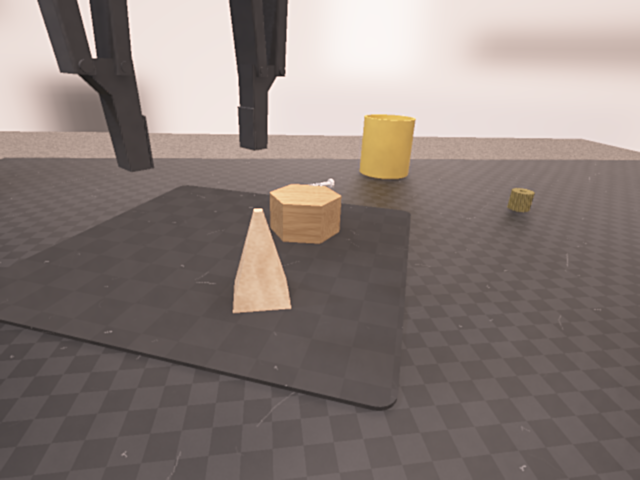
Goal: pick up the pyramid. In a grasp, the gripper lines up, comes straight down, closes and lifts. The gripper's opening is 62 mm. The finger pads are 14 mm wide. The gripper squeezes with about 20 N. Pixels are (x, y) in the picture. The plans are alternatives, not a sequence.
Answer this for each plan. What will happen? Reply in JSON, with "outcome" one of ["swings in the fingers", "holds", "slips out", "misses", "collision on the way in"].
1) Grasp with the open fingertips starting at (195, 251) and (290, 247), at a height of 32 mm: {"outcome": "holds"}
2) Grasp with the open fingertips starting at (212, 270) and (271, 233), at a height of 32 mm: {"outcome": "slips out"}
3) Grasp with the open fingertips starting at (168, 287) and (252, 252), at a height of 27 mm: {"outcome": "collision on the way in"}
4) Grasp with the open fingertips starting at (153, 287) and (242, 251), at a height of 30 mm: {"outcome": "collision on the way in"}
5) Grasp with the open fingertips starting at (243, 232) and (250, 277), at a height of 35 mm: {"outcome": "holds"}
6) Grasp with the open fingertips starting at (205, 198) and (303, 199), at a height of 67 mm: {"outcome": "misses"}
